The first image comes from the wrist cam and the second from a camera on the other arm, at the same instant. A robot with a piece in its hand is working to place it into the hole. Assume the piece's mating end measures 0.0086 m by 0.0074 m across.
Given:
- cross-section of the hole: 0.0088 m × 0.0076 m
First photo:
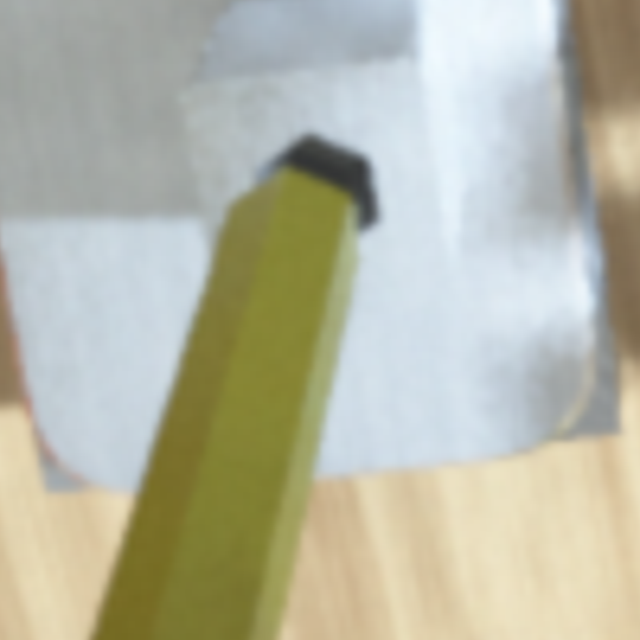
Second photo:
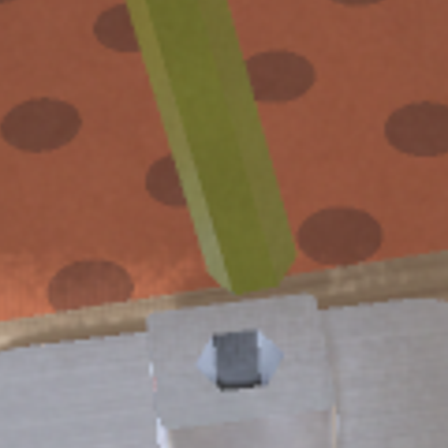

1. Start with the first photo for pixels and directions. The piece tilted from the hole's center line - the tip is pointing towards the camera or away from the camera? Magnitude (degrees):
towards, 10°

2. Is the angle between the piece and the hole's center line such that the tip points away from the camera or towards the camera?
towards
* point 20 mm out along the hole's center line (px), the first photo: [289, 303]
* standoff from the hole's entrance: 12.6 mm
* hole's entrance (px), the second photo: [239, 359]
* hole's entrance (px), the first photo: [317, 196]

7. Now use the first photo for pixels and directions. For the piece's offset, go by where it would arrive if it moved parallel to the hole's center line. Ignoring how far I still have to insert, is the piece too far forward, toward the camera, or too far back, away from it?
It's too far forward.

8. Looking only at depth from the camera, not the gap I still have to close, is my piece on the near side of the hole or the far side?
It's on the near side.

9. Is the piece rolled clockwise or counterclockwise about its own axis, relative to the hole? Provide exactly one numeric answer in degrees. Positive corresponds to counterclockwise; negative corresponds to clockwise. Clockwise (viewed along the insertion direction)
-3
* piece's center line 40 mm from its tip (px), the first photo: [188, 633]
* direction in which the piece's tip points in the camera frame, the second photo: [0.22, 0.75, 0.62]
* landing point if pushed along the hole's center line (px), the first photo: [312, 167]
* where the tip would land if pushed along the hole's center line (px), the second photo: [259, 357]
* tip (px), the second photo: [253, 264]
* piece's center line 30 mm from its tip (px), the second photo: [181, 16]
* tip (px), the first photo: [295, 230]
